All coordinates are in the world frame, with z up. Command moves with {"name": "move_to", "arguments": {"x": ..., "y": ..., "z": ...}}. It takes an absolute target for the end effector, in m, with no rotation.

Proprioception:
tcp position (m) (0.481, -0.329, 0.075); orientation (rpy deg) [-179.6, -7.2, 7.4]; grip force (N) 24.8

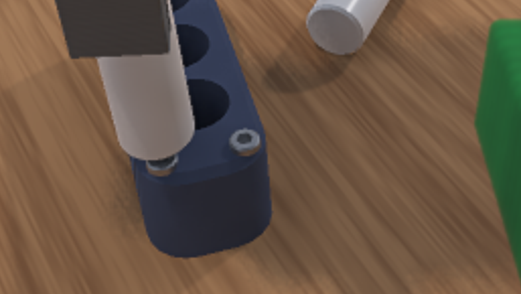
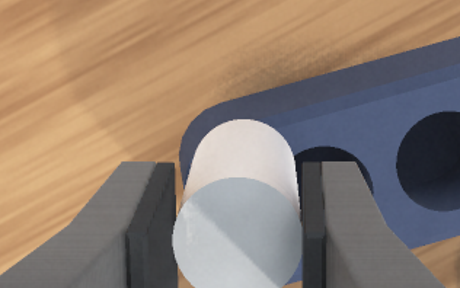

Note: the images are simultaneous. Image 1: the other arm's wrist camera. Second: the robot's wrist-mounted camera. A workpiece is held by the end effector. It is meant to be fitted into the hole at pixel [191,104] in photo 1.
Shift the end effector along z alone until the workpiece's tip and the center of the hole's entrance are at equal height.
{"name": "move_to", "arguments": {"x": 0.481, "y": -0.329, "z": 0.070}}

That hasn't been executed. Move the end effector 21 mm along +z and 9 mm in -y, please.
{"name": "move_to", "arguments": {"x": 0.481, "y": -0.338, "z": 0.096}}

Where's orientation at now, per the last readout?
[-179.6, -7.2, 7.4]
